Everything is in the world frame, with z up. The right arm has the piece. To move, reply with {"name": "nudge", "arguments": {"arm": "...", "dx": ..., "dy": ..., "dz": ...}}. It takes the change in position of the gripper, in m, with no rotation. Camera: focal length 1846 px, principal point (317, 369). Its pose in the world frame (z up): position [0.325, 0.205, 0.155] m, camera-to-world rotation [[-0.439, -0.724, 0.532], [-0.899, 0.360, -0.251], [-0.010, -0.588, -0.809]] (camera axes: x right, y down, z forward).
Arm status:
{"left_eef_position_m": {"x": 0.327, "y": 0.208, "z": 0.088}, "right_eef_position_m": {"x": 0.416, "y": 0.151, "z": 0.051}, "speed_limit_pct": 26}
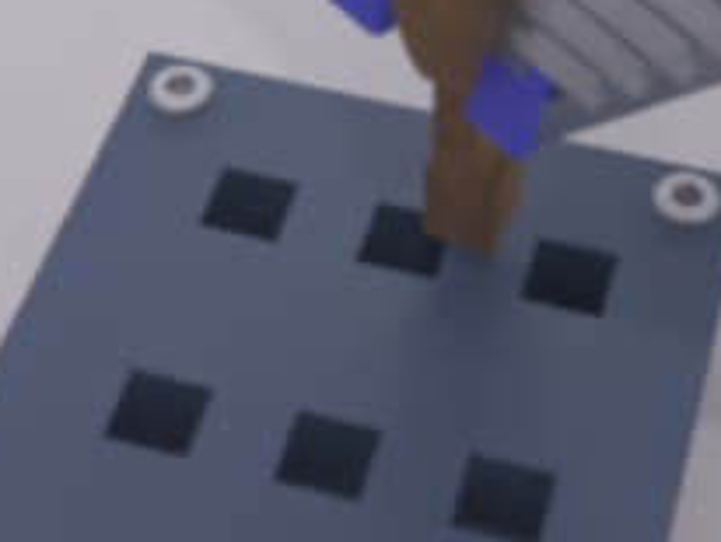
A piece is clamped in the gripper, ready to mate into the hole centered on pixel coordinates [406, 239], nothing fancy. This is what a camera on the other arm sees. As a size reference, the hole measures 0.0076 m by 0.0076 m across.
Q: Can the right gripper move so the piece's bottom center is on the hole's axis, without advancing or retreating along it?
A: {"name": "nudge", "arguments": {"arm": "right", "dx": 0.003, "dy": 0.005, "dz": 0.000}}

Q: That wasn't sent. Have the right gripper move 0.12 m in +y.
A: {"name": "nudge", "arguments": {"arm": "right", "dx": 0.000, "dy": 0.120, "dz": 0.000}}
